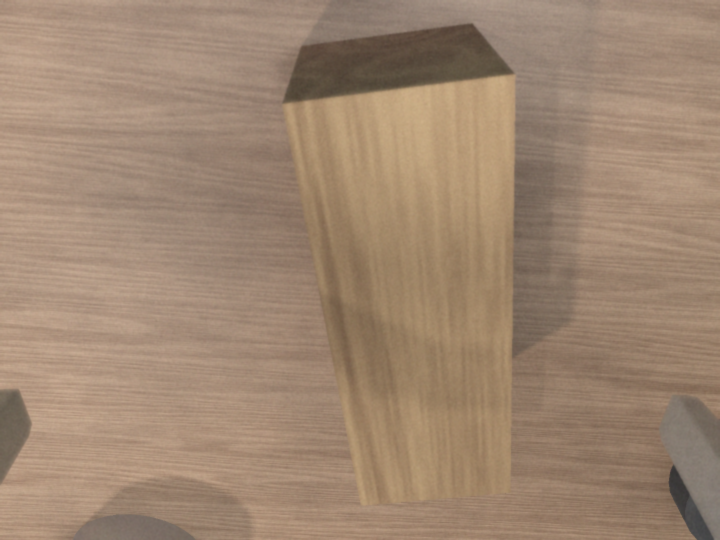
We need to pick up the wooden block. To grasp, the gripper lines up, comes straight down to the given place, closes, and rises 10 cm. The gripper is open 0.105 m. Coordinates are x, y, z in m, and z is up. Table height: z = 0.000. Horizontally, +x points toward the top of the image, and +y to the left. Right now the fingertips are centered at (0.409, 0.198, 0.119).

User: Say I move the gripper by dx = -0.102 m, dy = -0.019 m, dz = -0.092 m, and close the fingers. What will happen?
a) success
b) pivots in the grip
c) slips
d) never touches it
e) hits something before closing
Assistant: a

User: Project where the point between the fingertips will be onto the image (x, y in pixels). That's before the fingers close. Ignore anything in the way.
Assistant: (401, 427)

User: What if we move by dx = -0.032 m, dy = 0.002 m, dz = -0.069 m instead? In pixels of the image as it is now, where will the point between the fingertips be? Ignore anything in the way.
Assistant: (346, 313)

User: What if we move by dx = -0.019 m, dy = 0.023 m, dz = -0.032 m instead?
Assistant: (249, 365)

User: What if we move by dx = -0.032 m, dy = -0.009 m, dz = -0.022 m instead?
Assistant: (390, 440)

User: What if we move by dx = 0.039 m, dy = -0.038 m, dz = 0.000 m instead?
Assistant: (639, 189)
